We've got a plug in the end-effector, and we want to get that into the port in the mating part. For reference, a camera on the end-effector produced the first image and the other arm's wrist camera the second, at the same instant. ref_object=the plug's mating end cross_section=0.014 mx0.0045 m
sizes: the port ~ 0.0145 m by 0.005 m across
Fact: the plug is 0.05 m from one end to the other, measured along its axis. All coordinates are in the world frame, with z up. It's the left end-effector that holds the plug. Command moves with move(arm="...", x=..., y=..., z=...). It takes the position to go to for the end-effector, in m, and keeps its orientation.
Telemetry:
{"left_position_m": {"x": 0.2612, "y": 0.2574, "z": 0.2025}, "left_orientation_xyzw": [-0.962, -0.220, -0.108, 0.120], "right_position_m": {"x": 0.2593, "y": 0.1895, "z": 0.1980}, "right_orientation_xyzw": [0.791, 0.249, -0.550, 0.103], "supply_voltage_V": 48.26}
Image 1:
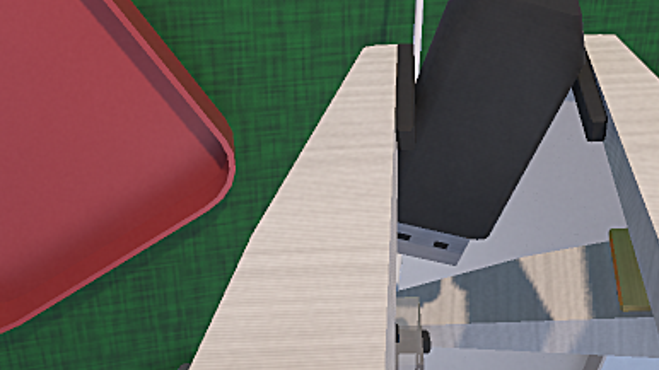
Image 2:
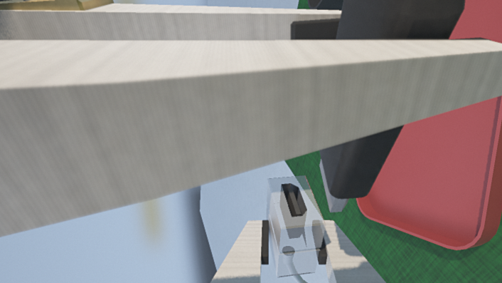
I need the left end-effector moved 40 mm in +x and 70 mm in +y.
move(arm="left", x=0.3012, y=0.3274, z=0.2025)
